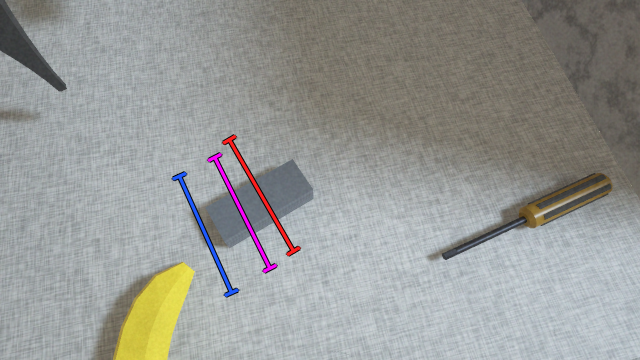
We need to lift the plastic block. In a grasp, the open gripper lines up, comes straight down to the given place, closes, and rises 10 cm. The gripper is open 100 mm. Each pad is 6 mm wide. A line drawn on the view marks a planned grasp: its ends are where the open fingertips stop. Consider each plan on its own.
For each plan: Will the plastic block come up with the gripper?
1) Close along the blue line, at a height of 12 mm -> No
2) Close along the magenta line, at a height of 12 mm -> Yes
